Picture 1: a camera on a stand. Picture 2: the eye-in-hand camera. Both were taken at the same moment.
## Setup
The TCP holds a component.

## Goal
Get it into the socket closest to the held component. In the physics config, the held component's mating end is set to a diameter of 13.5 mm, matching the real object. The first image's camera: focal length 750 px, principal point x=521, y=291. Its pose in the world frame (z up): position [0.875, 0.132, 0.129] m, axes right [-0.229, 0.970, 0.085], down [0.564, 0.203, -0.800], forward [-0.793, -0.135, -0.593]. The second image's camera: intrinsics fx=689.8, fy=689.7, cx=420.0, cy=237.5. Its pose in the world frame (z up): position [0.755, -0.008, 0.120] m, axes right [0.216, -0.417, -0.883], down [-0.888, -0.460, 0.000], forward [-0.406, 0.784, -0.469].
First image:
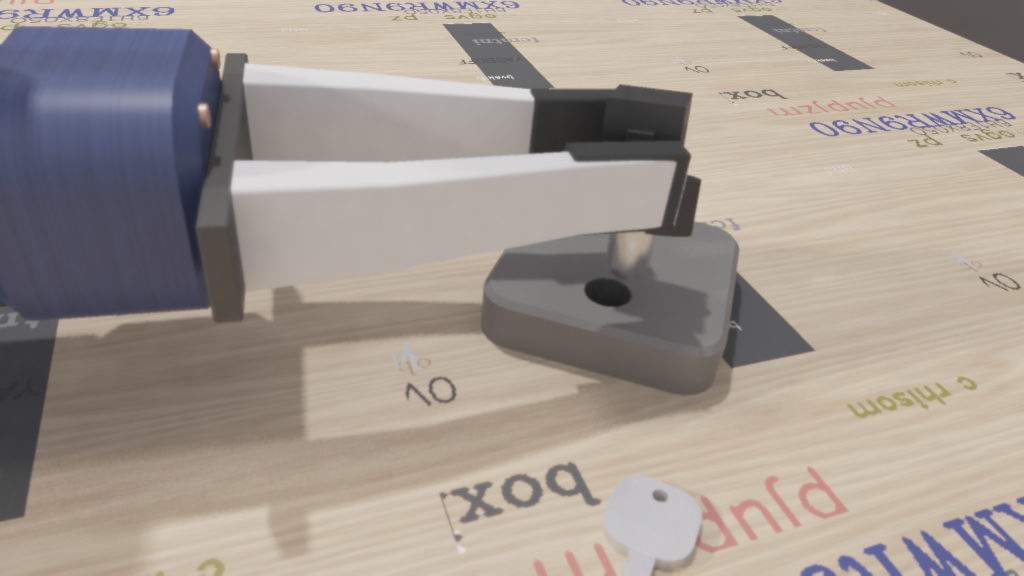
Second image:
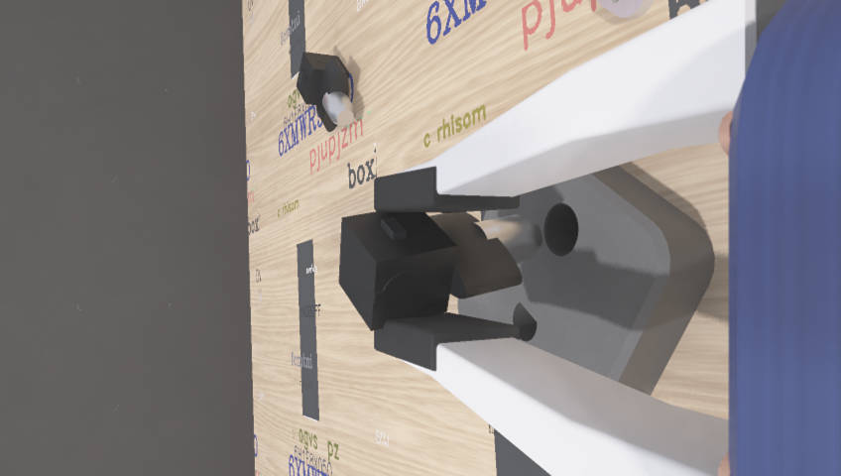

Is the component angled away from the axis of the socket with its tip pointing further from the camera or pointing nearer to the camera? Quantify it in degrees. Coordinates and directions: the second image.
Nearer, 1°
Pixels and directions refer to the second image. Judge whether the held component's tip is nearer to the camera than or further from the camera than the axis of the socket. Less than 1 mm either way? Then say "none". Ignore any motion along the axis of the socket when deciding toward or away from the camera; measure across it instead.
Further
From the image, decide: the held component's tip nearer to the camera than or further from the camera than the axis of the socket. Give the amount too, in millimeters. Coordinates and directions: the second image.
Further, 5.7 mm
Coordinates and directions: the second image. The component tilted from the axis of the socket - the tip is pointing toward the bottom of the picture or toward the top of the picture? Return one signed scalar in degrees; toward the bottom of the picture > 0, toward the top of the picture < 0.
-10
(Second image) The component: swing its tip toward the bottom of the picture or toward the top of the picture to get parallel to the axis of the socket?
Down
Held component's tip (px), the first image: x=626, y=273
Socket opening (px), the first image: x=607, y=292
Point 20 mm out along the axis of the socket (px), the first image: x=618, y=236
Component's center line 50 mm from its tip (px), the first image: x=649, y=108
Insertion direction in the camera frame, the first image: [-0.08, 0.80, 0.59]
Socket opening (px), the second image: x=560, y=229
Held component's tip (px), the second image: x=532, y=235
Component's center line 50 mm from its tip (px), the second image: x=369, y=270
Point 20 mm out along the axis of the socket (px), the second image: x=500, y=229
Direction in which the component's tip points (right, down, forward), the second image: [0.88, -0.18, 0.44]
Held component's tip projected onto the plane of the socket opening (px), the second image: x=547, y=235
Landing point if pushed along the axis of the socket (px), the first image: x=623, y=287
